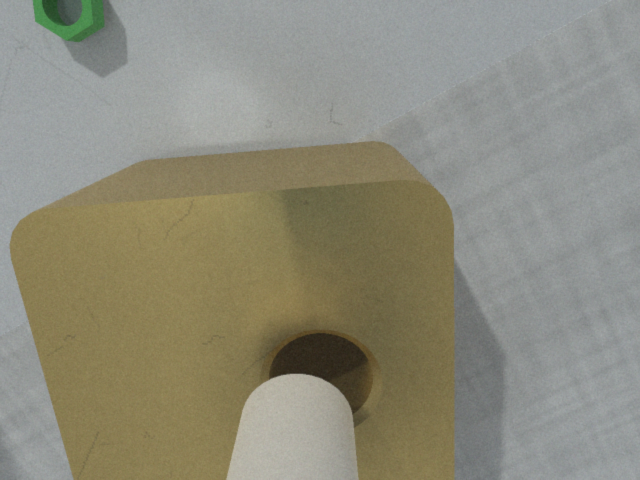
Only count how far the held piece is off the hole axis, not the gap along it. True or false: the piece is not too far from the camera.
False

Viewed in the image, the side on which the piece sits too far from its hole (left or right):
Left

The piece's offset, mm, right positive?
-3.8 mm
